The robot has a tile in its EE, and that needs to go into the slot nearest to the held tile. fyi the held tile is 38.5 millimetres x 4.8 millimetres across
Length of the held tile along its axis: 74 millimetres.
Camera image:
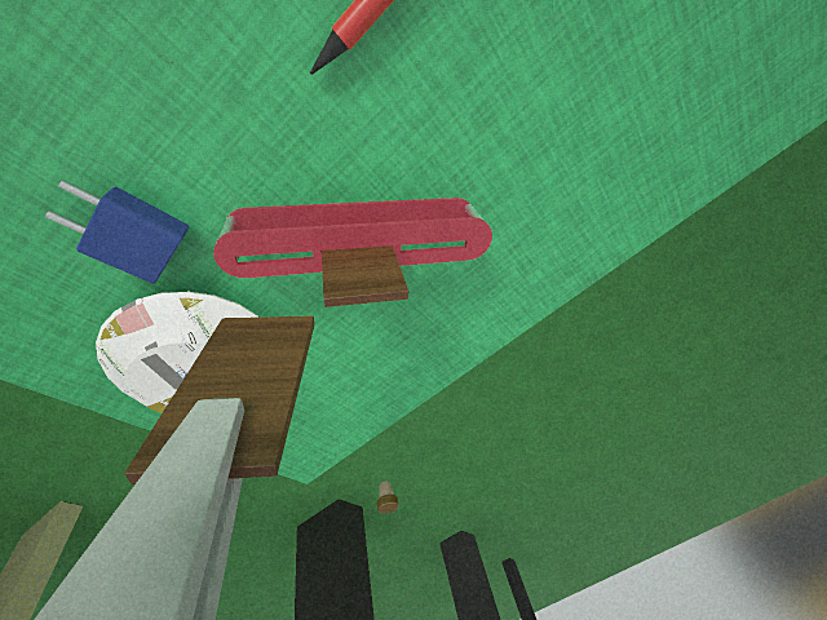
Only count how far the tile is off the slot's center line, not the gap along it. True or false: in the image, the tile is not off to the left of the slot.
True

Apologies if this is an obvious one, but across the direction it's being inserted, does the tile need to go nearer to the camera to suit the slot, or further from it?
nearer

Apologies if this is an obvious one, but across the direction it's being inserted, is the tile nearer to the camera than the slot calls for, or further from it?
further

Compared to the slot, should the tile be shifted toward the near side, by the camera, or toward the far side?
Toward the near side, 4.7 mm.

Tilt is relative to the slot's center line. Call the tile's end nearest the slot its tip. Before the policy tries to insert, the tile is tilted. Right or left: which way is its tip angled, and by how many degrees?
Right, 9 degrees

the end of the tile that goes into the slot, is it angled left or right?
right

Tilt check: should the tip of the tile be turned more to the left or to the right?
left

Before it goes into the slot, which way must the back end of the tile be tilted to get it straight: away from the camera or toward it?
The back end must be tilted 3° away from the camera.

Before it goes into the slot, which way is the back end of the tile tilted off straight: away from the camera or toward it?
The back end is tilted 3° toward the camera.

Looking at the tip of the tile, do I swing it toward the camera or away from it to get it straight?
Toward
